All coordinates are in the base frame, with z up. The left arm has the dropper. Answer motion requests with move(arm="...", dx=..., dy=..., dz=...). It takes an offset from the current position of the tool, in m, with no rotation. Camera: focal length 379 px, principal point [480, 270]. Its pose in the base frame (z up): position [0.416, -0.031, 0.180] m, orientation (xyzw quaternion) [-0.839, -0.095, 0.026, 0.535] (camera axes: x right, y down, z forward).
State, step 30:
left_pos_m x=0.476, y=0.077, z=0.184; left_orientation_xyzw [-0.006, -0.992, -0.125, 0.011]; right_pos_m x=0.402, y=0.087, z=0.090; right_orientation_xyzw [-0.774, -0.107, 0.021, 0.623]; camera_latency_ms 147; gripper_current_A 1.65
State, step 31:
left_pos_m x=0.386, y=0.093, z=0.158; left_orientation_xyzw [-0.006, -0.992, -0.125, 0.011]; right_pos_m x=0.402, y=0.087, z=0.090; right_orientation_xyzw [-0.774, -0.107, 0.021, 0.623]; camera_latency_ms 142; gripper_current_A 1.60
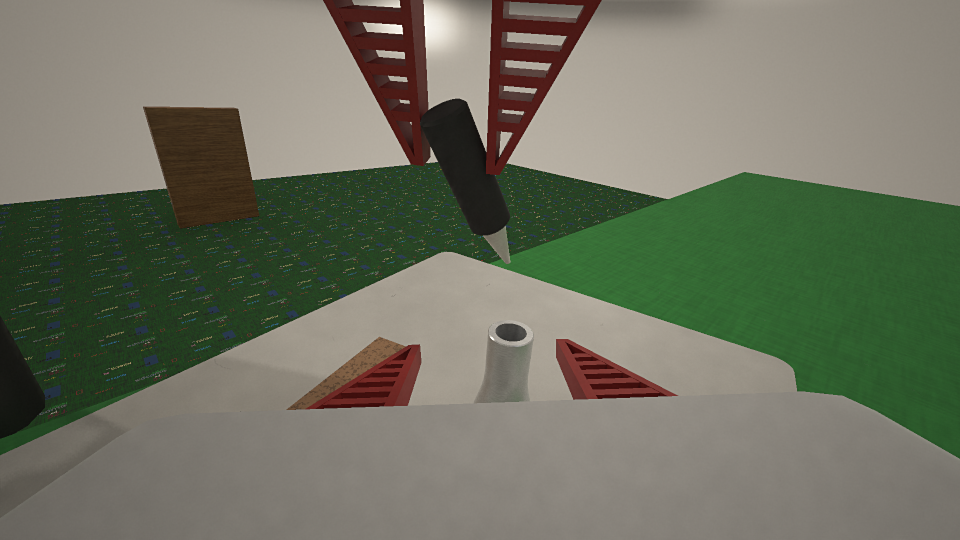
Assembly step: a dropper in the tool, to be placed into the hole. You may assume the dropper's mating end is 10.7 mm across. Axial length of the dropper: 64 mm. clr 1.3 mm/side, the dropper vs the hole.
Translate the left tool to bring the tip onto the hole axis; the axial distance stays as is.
move(arm="left", dx=0.005, dy=-0.007, dz=0.000)
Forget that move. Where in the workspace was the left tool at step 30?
x=0.476, y=0.077, z=0.184
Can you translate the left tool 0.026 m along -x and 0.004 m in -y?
move(arm="left", dx=-0.026, dy=-0.004, dz=0.000)
